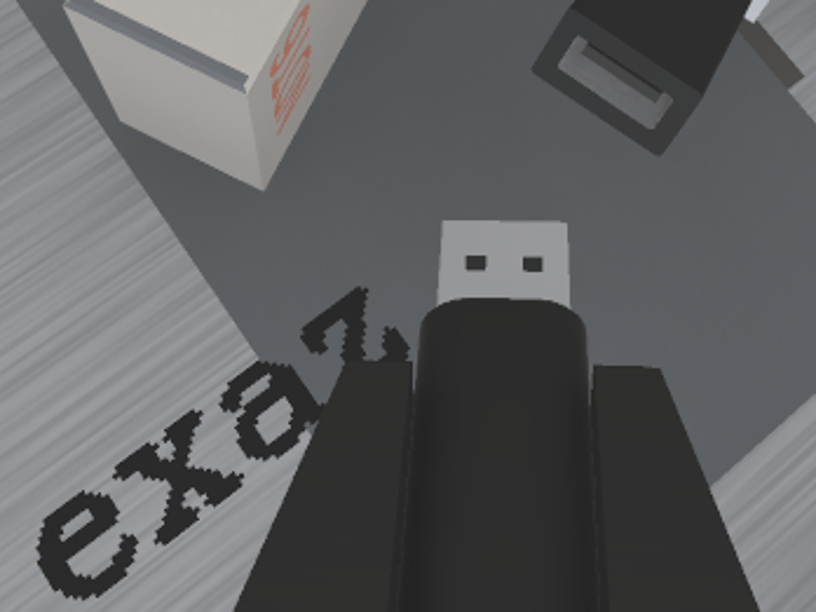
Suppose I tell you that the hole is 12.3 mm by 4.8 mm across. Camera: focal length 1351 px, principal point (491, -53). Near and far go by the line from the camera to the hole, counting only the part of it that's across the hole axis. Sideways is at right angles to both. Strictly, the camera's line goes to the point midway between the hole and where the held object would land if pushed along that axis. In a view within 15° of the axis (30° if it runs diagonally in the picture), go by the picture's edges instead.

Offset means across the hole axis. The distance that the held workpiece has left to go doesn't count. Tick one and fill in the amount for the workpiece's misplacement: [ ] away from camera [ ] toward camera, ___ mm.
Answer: Away from camera, 9.1 mm
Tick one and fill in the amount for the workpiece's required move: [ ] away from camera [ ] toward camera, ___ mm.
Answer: Toward camera, 9.1 mm
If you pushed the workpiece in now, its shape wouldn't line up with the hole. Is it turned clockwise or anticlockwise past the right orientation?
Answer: It's turned anticlockwise past it.
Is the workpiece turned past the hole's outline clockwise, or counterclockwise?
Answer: counterclockwise
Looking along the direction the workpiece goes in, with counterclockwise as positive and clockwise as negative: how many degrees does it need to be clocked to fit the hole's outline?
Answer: -25°
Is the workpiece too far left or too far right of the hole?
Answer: left
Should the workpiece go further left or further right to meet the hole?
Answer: right
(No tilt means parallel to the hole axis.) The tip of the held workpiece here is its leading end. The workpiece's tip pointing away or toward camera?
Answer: toward
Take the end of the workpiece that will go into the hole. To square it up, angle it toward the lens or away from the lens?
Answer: Away from the lens
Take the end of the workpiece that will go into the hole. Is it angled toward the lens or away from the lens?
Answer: Toward the lens
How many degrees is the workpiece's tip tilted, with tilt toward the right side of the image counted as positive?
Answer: -23°
